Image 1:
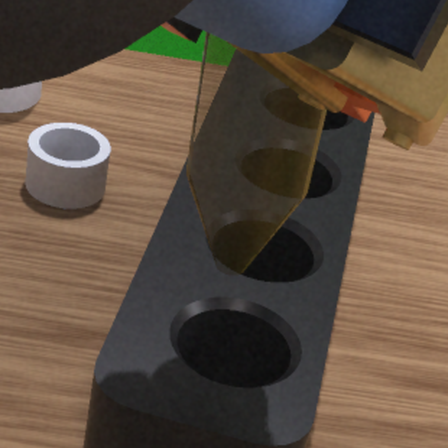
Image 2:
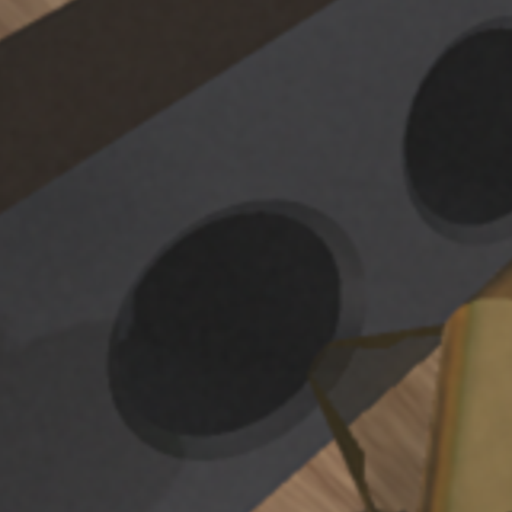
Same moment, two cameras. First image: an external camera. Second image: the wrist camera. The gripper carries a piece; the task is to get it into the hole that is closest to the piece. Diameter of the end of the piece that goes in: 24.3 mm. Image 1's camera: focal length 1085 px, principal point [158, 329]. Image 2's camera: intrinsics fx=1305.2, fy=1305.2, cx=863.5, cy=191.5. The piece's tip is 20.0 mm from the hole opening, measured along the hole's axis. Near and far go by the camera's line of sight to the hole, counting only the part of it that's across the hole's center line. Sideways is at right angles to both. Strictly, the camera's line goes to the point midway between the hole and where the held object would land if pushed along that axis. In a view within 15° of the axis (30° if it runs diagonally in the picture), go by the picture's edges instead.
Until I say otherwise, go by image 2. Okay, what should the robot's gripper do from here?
Shift the piece 1.0 mm toward the bottom of the picture and 4.9 mm away from the viewer. Then guide it straight in.
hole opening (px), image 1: [235, 340]
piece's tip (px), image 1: [230, 266]
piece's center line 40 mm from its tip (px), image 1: [262, 95]
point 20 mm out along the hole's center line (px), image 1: [253, 270]
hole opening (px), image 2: [248, 330]
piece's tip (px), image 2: [337, 368]
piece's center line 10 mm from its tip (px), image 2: [401, 401]
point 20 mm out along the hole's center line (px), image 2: [362, 395]
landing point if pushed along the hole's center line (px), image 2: [221, 304]
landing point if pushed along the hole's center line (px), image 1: [213, 337]
